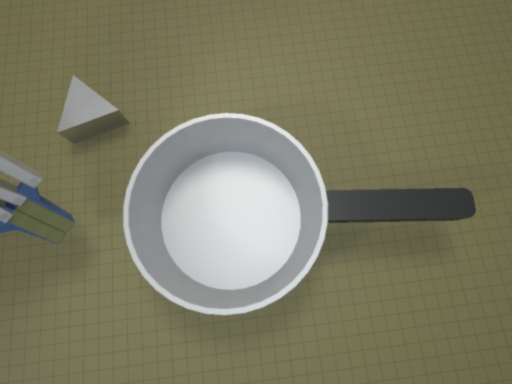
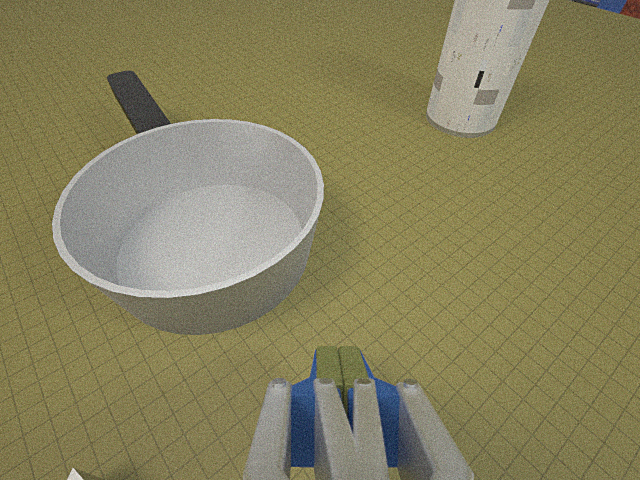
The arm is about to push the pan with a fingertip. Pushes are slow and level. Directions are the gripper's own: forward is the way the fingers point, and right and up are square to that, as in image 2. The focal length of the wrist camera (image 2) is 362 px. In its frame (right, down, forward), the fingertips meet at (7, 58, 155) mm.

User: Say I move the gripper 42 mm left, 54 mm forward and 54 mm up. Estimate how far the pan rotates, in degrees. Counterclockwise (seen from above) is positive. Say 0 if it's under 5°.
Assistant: 6
